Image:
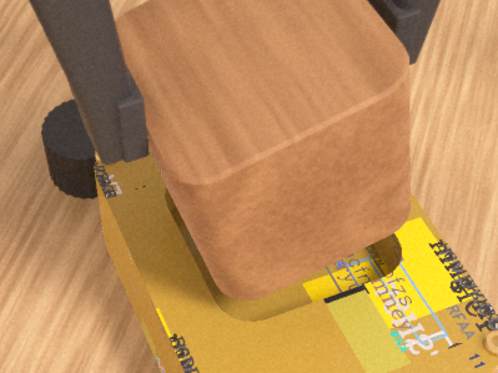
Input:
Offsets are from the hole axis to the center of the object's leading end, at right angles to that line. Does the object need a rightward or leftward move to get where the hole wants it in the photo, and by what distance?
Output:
Rightward, 1.0 mm
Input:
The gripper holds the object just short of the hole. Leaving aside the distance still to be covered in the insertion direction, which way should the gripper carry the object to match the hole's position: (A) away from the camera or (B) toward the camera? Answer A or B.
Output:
A
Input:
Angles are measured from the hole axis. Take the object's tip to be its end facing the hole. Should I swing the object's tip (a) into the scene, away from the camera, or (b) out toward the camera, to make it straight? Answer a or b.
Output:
b
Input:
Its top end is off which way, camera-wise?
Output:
Toward the camera.
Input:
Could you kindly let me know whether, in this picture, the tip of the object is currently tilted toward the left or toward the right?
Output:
The tip is tilted toward the right.
